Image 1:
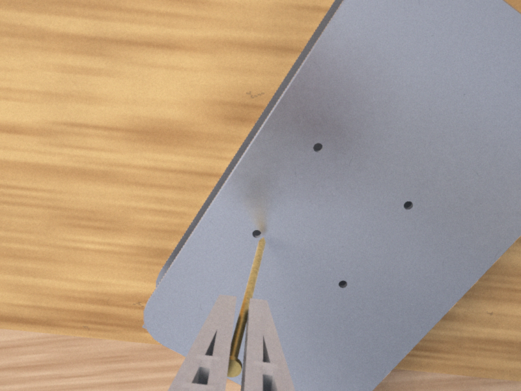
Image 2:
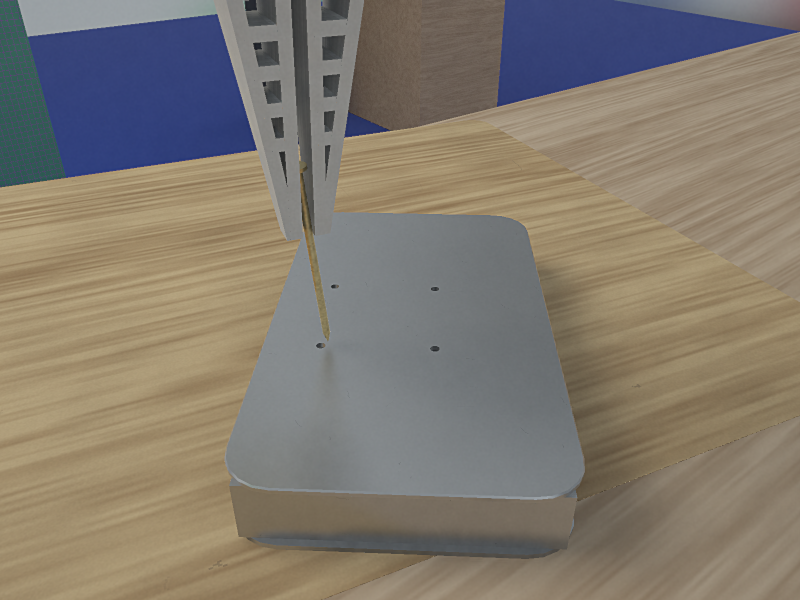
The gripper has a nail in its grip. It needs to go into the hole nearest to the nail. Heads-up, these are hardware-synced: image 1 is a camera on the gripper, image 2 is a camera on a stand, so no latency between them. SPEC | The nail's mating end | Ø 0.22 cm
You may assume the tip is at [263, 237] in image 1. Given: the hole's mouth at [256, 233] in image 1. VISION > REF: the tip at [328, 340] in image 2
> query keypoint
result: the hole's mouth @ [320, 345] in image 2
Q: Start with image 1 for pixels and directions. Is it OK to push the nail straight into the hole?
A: No. Swing the nail's tail end 6° right and 2° to the near side, pivoting on its tip. Move the nail 2.2 mm left. Then push it straight in.
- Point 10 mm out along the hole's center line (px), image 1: [255, 248]
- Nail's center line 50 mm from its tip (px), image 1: [235, 344]
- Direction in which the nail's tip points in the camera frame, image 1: [0.13, -0.41, 0.90]
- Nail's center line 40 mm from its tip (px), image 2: [307, 225]
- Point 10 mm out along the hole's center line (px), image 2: [318, 317]
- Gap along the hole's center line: 1.3 mm
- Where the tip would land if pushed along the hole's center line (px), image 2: [328, 344]
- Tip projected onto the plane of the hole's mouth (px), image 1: [263, 235]

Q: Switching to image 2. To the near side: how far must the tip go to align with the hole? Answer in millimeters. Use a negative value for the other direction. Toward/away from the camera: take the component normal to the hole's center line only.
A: 0.3
